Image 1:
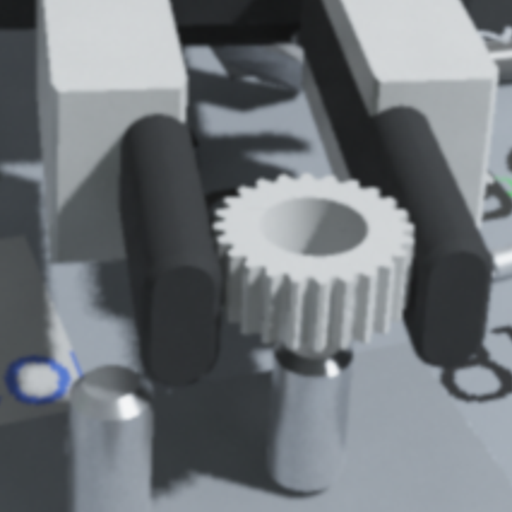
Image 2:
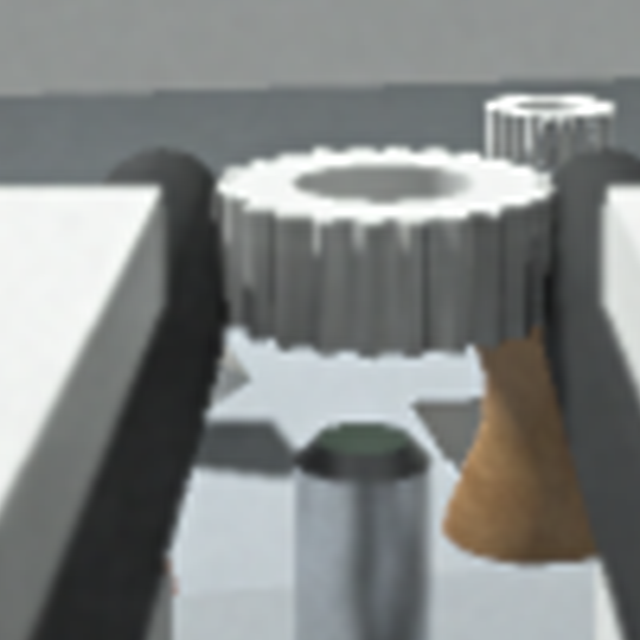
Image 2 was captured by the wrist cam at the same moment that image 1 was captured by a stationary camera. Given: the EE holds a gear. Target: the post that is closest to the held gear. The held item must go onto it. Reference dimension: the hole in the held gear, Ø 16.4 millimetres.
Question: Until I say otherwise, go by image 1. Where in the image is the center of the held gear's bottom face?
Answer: (309, 291)

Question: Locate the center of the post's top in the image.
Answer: (314, 341)

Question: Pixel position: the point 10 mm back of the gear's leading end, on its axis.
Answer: (313, 235)

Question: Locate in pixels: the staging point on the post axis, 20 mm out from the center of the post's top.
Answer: (322, 232)

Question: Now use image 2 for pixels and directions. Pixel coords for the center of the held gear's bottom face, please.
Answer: (384, 309)

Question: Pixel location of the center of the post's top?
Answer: (363, 437)

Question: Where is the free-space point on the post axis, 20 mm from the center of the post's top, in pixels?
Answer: (363, 220)

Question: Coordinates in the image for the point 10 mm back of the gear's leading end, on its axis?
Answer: (384, 200)

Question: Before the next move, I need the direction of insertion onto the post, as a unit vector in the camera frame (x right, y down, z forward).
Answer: [0.00, 0.98, 0.22]

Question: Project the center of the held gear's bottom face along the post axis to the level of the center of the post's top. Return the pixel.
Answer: (384, 427)

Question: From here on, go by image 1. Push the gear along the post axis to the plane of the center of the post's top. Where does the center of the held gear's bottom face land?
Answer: (305, 352)

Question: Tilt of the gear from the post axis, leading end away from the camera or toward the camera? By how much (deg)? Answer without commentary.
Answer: 0.1 degrees toward

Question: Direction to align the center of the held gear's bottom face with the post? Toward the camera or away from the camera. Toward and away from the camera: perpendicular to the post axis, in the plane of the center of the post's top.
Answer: Away

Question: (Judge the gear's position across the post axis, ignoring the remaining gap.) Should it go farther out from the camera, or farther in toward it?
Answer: Farther out from the camera, 2.9 mm.

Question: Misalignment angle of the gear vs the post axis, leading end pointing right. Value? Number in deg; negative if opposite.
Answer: -0.2

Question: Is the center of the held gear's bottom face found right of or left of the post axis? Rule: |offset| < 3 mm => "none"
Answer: none

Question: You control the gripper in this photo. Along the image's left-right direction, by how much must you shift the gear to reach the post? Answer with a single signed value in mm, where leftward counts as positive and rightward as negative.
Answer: -1.3 mm
